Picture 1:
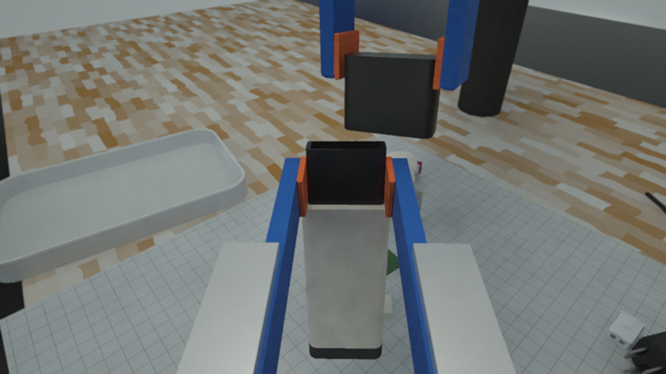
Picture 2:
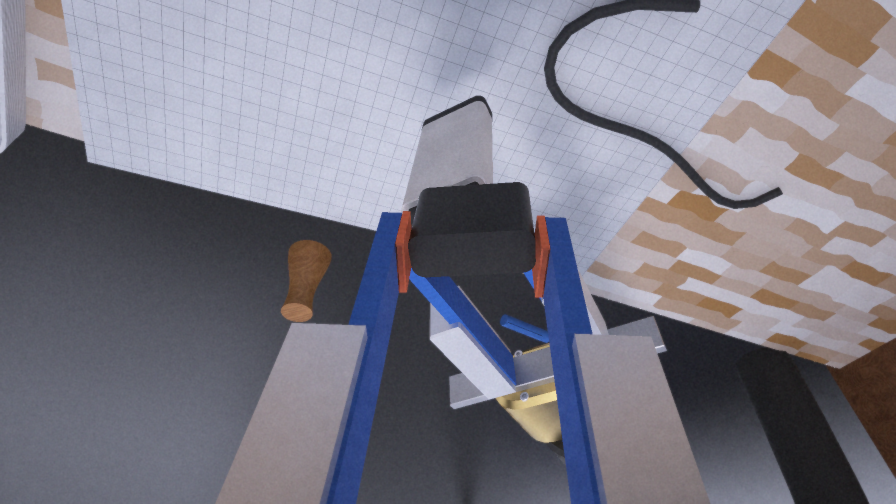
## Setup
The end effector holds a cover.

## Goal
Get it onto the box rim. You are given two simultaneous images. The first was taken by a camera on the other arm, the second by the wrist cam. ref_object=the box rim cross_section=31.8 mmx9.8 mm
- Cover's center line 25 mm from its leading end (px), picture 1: (392, 68)
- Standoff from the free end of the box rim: 3.0 mm
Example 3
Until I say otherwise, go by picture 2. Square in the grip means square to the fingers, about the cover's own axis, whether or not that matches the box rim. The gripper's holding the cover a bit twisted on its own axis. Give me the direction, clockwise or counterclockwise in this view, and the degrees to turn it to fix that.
Clockwise, 6°
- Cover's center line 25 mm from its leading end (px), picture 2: (472, 245)
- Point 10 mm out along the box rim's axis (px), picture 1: (346, 120)
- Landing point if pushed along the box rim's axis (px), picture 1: (388, 136)
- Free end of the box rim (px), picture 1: (346, 145)
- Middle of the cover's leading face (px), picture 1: (389, 129)
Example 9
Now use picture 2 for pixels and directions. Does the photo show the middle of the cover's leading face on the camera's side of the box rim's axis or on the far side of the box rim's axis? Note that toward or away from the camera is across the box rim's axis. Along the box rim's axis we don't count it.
Camera's side
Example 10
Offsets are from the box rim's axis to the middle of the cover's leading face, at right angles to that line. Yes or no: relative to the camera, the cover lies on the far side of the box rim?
No
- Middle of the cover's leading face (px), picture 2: (474, 204)
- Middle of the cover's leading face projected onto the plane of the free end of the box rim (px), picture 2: (474, 199)
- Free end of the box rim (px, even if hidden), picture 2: (442, 239)
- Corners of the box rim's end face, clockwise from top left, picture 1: (307, 140), (384, 140), (387, 149), (305, 149)
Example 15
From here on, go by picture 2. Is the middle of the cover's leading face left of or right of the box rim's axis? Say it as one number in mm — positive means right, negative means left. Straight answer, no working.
10.2
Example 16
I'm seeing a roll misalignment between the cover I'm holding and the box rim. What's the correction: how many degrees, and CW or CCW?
21° CCW
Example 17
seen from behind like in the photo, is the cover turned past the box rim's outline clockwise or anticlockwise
clockwise
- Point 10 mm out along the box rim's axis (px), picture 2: (440, 256)
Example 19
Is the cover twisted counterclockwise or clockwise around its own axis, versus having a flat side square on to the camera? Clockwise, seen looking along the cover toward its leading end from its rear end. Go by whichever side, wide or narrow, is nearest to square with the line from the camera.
Counterclockwise
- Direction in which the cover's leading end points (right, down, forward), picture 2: [0.05, -0.57, 0.82]
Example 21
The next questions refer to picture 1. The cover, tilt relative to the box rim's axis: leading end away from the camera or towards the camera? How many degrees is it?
Towards, 1 deg
